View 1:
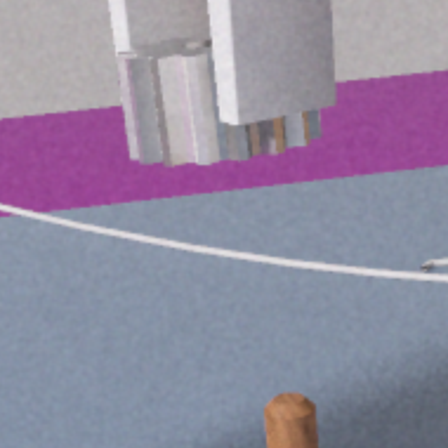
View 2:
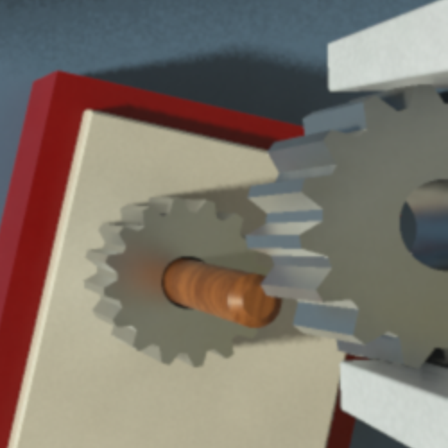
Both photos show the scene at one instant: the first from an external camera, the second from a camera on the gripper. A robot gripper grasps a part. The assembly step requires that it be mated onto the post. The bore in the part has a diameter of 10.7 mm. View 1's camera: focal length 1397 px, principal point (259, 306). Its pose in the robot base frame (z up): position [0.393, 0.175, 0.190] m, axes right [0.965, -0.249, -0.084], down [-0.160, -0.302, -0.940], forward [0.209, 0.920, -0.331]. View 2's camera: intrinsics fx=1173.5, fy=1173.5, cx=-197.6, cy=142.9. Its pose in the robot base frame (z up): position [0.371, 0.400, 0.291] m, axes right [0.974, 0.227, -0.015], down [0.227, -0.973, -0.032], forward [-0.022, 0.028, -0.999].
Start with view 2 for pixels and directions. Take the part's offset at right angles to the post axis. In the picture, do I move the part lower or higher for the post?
Move it lower in the picture.
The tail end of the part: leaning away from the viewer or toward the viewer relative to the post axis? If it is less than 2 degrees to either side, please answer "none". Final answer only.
none
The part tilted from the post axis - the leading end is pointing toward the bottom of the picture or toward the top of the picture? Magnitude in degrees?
Down, 3 degrees
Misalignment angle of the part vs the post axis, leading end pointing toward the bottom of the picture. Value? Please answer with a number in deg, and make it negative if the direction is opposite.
+3
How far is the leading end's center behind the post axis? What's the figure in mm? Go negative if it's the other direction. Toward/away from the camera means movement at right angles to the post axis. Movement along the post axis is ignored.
-3
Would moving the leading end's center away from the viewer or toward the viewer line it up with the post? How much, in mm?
Away, 3 mm
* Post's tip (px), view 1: (288, 398)
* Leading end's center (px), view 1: (226, 144)
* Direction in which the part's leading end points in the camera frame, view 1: [0.12, 0.95, 0.29]
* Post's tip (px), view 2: (258, 301)
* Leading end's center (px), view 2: (375, 227)
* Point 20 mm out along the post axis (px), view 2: (308, 315)
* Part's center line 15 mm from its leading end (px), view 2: (433, 225)
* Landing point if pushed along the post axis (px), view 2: (252, 217)
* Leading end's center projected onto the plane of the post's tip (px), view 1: (247, 375)
